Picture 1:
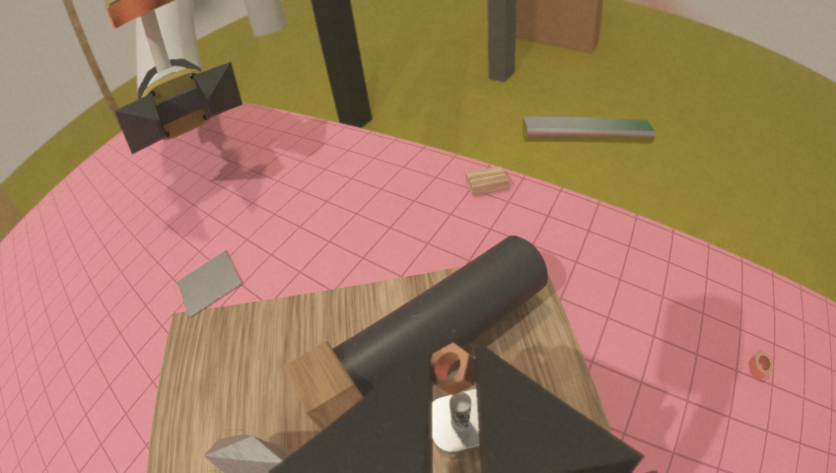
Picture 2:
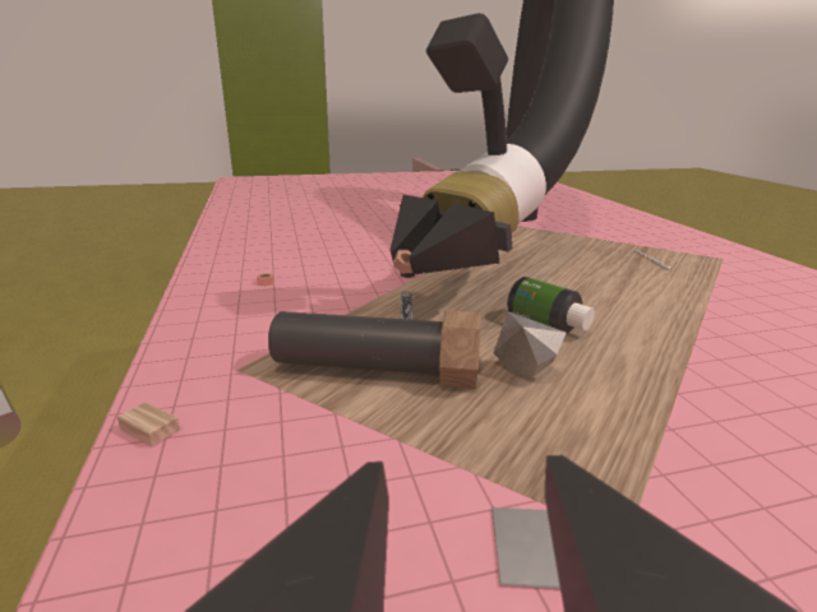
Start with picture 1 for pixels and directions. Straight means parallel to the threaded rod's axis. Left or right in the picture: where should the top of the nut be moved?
Right
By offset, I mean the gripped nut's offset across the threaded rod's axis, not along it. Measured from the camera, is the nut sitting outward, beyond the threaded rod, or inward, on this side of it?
Outward
